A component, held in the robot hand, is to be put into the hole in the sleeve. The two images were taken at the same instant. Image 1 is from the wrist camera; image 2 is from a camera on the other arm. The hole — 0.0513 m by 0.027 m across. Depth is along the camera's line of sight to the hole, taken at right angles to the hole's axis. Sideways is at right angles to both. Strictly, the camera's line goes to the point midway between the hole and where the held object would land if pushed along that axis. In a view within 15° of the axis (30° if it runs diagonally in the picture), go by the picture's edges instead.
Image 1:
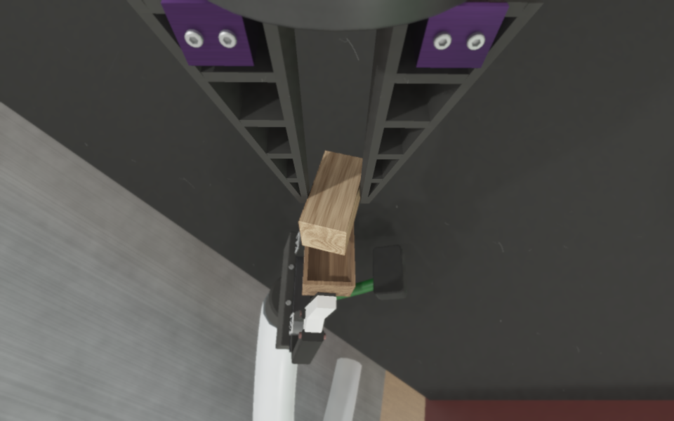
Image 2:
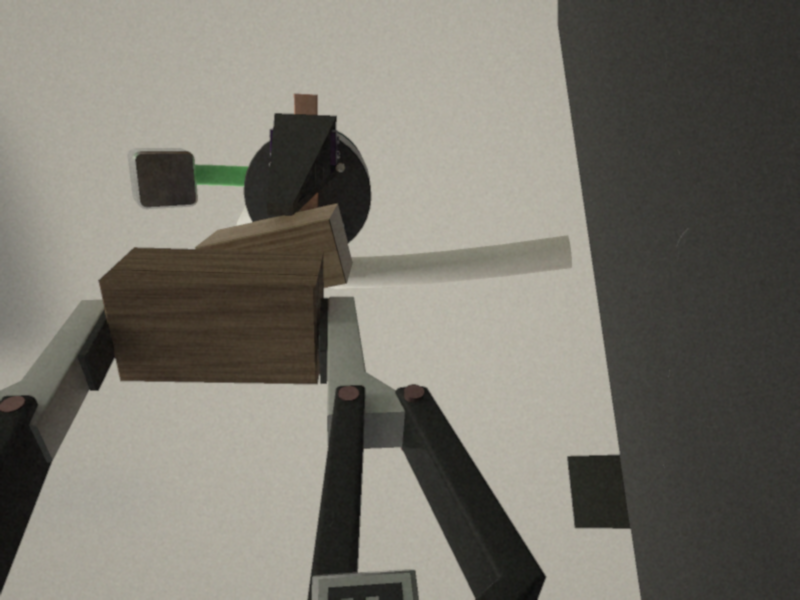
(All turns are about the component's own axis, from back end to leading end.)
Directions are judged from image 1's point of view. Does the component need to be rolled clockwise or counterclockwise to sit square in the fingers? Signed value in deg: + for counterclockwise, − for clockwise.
15
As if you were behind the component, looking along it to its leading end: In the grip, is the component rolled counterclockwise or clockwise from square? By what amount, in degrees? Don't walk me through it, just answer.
Clockwise, 15°
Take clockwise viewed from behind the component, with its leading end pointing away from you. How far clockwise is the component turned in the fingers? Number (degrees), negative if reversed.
15
